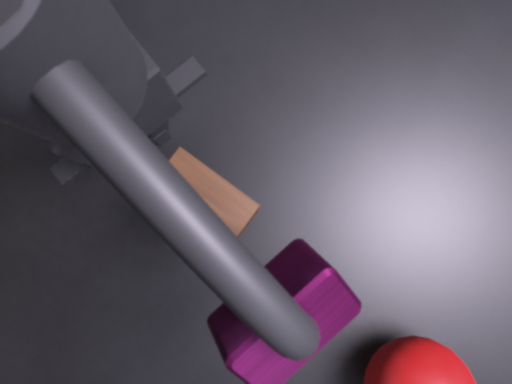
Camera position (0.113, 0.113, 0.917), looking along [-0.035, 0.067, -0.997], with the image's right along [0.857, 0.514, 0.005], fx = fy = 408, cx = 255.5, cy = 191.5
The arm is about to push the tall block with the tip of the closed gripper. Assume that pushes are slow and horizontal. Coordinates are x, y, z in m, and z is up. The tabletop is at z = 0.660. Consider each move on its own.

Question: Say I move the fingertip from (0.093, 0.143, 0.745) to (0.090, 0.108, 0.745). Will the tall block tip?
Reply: Yes

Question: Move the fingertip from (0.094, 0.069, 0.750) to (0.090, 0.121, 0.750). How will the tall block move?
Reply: It starts to tip over.
